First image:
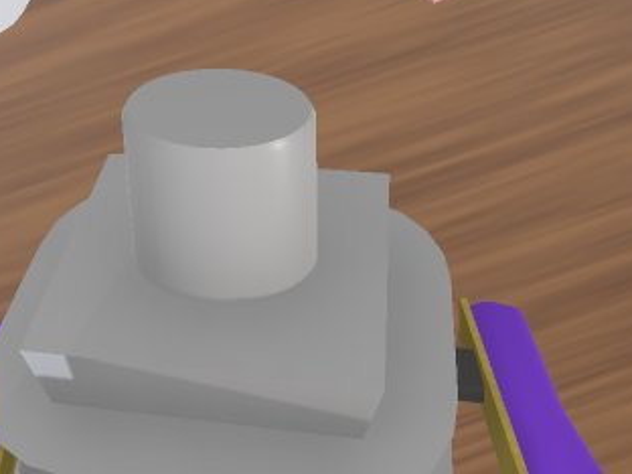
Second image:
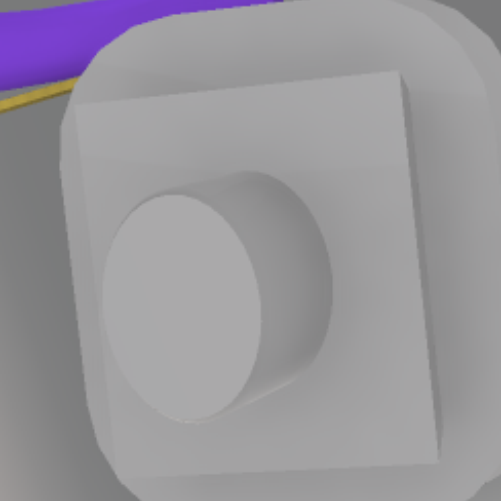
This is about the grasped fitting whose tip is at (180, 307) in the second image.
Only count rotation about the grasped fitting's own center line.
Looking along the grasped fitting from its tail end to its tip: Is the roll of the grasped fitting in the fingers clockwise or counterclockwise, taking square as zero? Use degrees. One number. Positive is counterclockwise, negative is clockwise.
10

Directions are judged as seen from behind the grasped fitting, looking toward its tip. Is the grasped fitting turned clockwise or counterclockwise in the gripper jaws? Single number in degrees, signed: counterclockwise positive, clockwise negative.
10

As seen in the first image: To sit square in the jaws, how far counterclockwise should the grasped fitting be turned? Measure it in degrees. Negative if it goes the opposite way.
10
